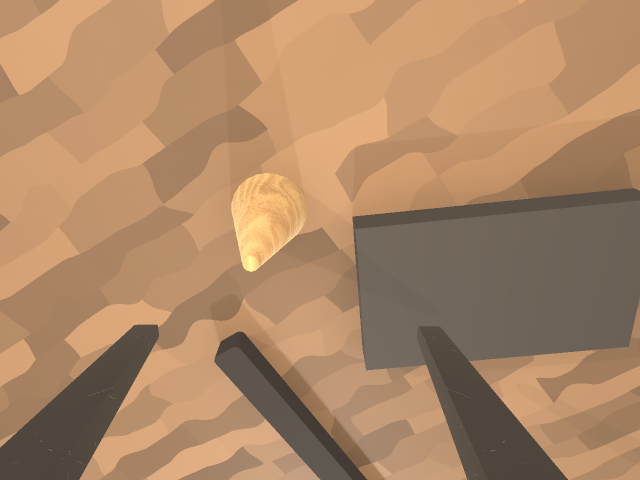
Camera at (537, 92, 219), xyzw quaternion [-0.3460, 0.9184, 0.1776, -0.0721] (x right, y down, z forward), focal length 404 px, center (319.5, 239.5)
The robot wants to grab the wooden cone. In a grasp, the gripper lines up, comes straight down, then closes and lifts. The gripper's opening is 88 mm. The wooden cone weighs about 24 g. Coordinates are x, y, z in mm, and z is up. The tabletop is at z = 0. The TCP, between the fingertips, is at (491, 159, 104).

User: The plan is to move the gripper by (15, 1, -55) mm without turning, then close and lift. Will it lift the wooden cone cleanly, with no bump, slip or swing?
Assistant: Yes.

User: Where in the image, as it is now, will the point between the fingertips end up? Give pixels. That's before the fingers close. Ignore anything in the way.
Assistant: (268, 244)
